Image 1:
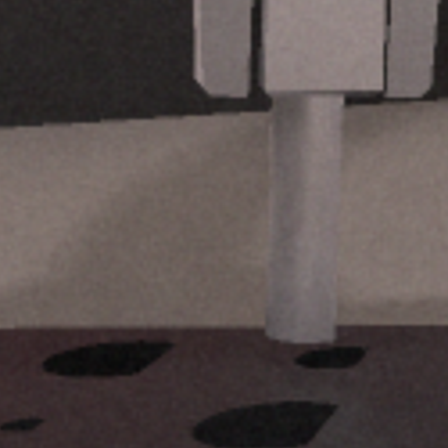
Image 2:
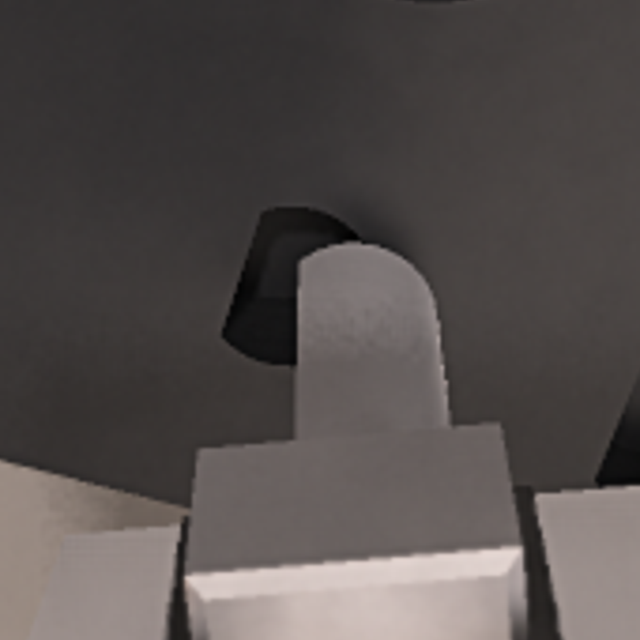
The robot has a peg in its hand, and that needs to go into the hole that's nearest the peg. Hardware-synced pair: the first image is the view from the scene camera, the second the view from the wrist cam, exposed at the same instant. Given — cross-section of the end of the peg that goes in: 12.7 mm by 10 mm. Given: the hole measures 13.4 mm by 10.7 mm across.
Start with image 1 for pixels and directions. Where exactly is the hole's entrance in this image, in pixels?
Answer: (337, 357)
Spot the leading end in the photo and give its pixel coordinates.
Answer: (306, 332)
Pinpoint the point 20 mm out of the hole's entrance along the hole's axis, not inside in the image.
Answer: (333, 231)
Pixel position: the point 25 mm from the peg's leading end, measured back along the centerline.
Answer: (311, 174)
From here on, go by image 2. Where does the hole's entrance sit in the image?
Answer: (289, 287)
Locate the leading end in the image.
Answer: (353, 321)
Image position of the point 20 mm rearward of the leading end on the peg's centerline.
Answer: (357, 432)
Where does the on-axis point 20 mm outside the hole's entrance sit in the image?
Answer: (305, 399)
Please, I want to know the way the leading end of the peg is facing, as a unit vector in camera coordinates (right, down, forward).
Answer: [0.02, -0.38, 0.92]
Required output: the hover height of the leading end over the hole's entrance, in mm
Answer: 4.2
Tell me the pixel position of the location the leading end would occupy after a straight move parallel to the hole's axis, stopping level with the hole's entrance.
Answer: (348, 300)
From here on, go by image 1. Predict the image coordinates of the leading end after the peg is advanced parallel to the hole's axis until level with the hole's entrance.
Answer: (307, 358)
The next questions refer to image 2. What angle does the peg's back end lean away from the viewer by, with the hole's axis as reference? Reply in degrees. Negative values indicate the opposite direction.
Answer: -2
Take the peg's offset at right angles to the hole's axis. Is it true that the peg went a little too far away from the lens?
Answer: Yes
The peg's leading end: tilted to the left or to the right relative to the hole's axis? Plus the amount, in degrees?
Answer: 3 deg right
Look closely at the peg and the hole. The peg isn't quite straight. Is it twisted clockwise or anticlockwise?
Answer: anticlockwise
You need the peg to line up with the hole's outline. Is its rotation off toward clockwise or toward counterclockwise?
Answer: It's off toward counterclockwise.
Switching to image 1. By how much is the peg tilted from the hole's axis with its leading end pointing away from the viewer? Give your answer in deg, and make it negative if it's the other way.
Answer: 1
